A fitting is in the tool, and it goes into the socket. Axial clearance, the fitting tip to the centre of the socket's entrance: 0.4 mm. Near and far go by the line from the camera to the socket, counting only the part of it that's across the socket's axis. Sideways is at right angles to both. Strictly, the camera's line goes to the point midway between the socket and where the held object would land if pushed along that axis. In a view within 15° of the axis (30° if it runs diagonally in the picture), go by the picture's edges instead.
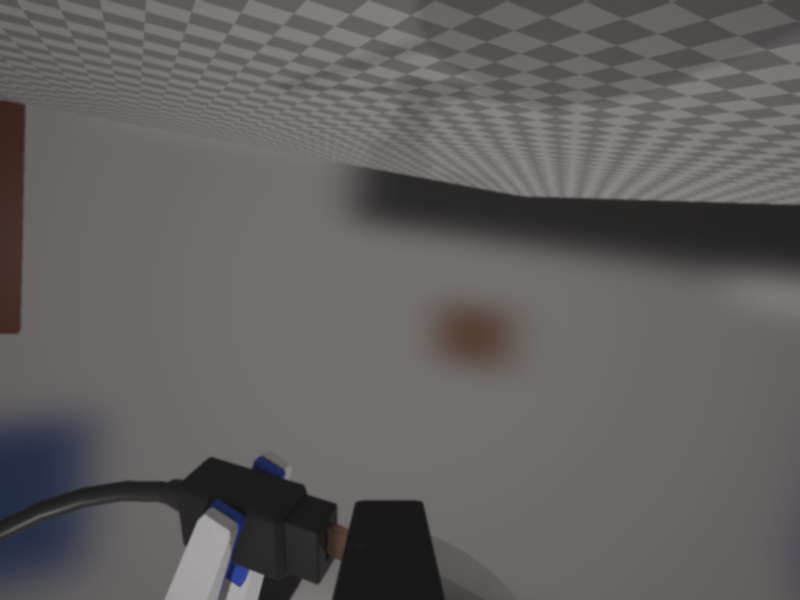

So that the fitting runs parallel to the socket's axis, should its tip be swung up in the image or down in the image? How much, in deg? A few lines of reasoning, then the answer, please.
Tip at [330, 538]
20 mm back along its center line: [429, 586]
If it were straight, that would be at [436, 573]
The difference has a component of 14.5 px down in the image
At about 6.79 px/mm, that's 14.5 / 6.79 = 2.1 mm
Its rear end leans asin(2.1 / 20) = 6° that way, so its tip points up in the image
Final answer: down, 6°
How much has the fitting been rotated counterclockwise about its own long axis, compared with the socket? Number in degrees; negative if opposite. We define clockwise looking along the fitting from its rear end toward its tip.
-5
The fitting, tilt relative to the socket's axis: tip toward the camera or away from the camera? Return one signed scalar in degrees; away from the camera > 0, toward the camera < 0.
+8
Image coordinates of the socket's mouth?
[328, 544]
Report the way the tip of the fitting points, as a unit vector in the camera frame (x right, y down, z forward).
[-0.87, -0.17, 0.47]
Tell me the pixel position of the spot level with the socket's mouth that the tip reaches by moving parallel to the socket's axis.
[328, 537]
